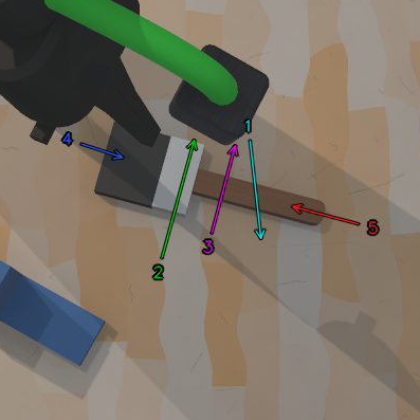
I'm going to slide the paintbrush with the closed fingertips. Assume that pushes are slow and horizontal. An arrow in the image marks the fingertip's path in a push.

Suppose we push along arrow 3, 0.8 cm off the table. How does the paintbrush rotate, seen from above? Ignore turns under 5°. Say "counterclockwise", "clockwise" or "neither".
counterclockwise

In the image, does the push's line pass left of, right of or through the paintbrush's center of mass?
Right of it

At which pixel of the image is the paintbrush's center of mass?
(188, 179)

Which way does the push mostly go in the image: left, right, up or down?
up

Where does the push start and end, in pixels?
From (211, 233) to (235, 145)
